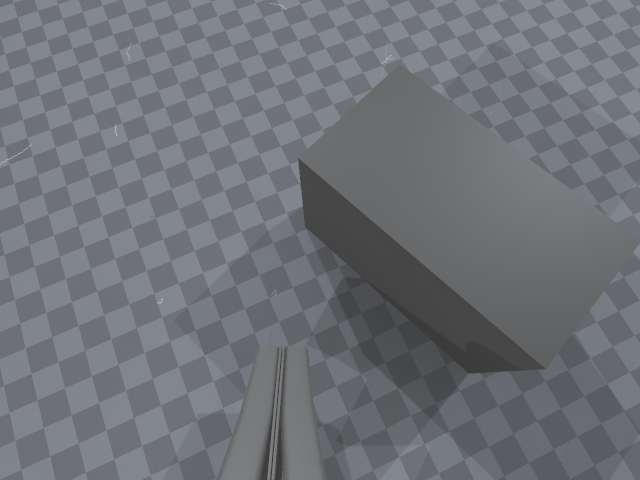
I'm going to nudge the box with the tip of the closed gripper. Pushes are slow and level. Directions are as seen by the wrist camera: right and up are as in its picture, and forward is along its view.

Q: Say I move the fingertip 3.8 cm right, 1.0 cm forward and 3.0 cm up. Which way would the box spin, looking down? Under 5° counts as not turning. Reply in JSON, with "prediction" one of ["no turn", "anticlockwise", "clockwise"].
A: {"prediction": "no turn"}
